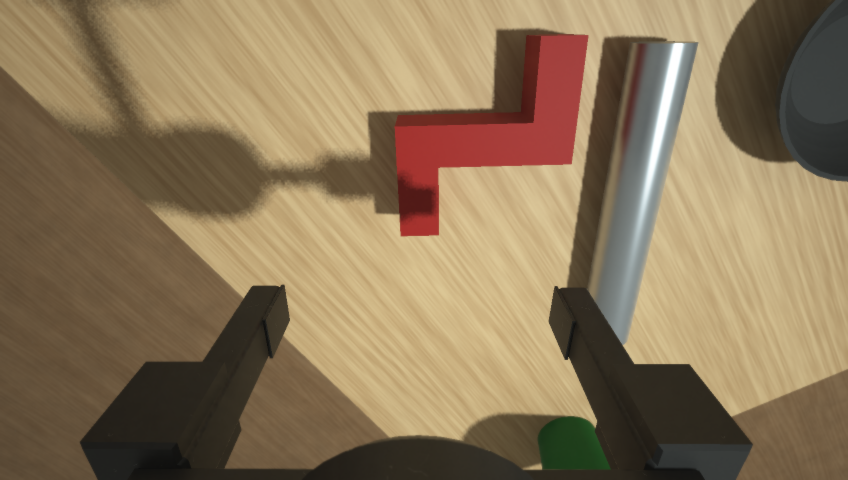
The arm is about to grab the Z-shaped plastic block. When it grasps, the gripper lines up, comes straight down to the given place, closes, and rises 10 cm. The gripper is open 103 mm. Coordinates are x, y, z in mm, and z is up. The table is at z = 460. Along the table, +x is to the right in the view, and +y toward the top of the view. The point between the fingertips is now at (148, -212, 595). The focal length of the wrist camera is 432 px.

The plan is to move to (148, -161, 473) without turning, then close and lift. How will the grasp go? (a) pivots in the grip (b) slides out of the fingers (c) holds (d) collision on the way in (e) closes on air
d

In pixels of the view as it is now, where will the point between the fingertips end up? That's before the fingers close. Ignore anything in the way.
(420, 113)
